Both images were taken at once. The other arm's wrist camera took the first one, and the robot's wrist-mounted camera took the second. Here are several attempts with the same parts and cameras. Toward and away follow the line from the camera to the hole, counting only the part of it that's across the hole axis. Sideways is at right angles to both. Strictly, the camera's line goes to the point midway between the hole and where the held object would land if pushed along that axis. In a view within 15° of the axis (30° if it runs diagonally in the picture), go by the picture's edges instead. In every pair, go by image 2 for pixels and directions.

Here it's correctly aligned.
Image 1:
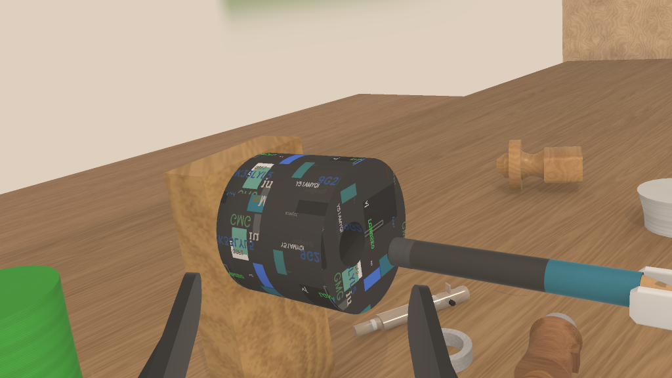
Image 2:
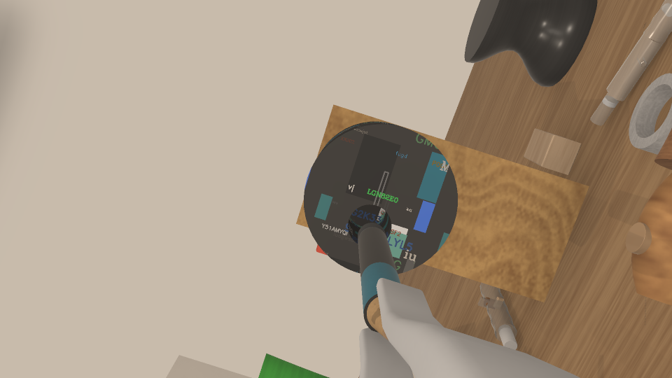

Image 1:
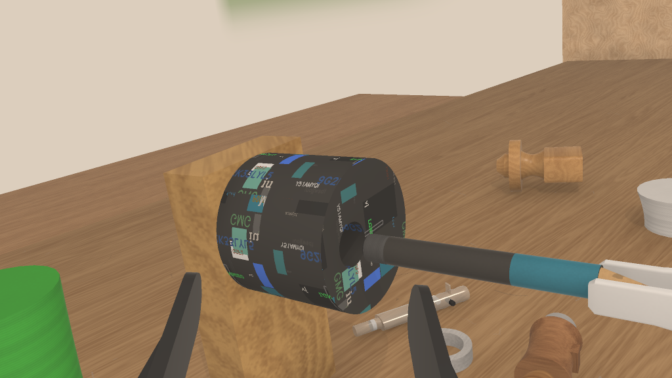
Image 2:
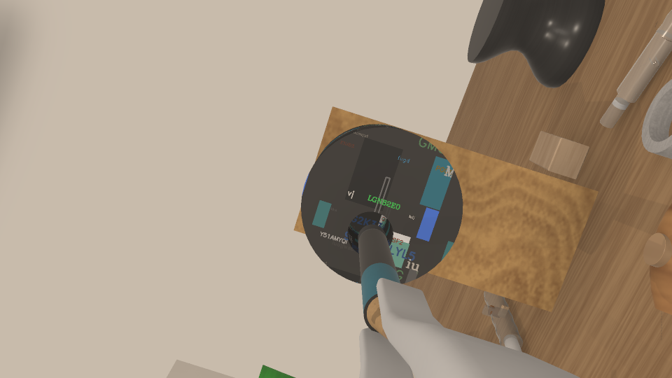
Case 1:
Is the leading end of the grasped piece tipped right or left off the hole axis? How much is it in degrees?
0°
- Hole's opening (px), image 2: (370, 234)
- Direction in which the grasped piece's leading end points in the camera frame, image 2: [0.03, -0.13, 0.99]

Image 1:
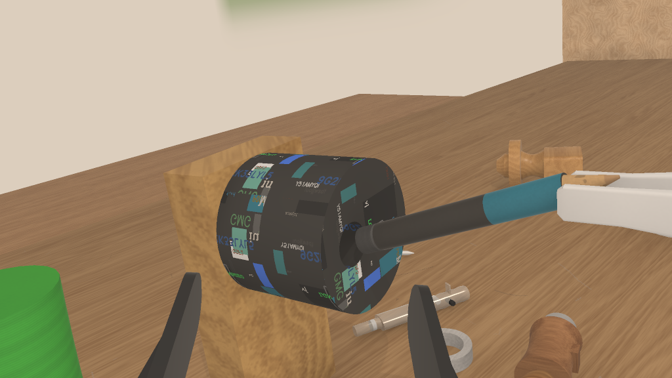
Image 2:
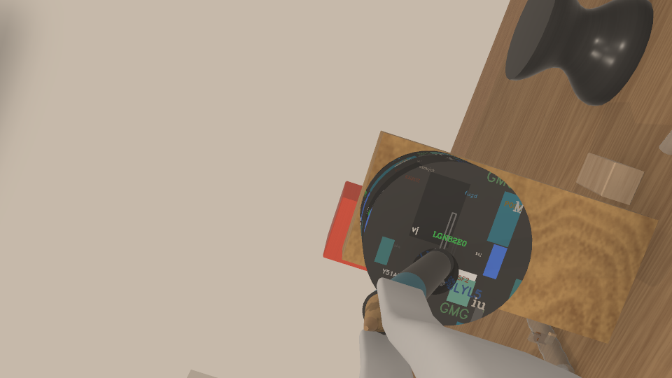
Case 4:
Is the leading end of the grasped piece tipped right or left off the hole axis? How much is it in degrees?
Right, 13°
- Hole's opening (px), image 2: (434, 271)
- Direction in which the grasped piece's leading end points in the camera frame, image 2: [0.35, -0.01, 0.94]

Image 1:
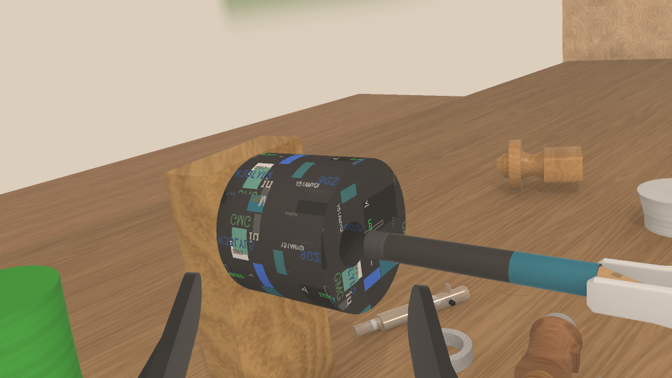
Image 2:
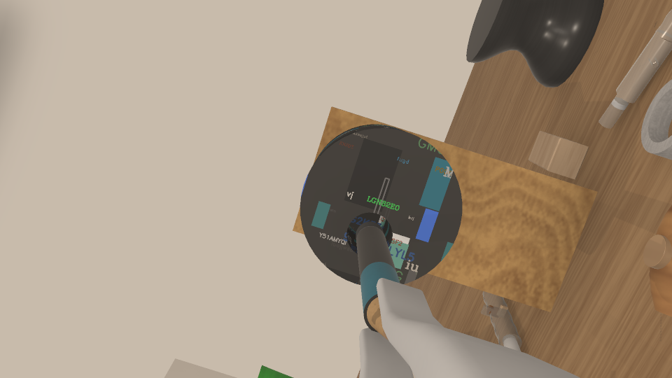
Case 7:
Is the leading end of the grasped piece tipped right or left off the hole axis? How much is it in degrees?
0°
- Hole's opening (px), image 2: (369, 235)
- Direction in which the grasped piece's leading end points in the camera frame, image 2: [0.02, -0.14, 0.99]

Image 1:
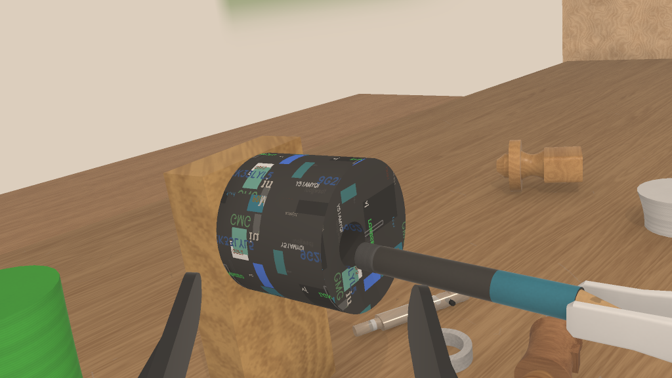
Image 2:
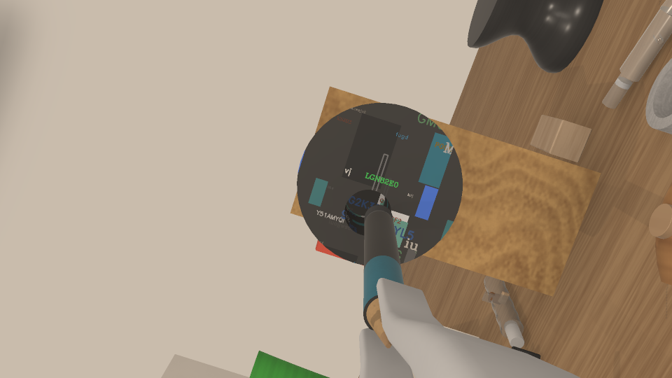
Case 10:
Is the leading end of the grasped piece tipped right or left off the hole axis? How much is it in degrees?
Right, 2°
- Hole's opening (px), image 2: (367, 212)
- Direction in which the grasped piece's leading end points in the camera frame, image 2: [0.06, -0.22, 0.97]

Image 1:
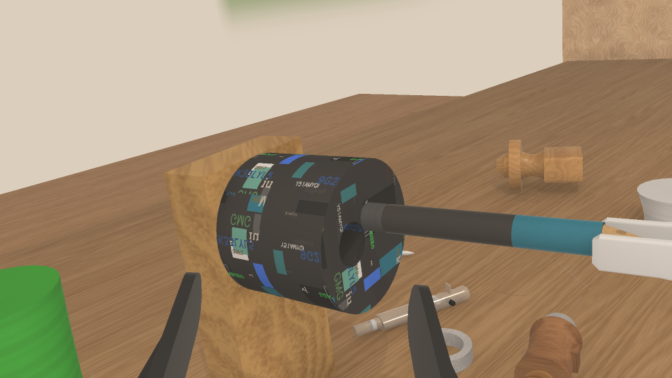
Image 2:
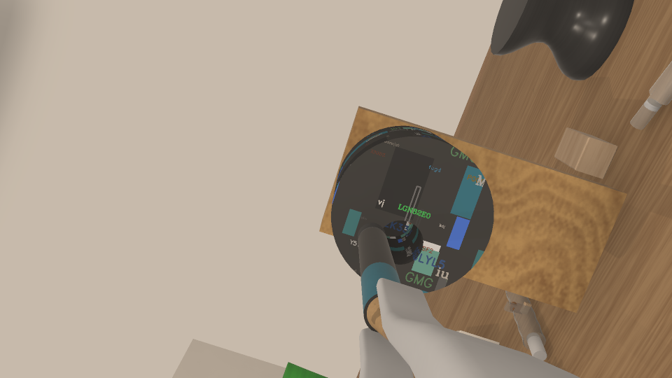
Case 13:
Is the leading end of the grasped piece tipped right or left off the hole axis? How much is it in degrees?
Left, 1°
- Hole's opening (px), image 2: (400, 242)
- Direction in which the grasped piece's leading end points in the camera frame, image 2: [0.03, -0.13, 0.99]
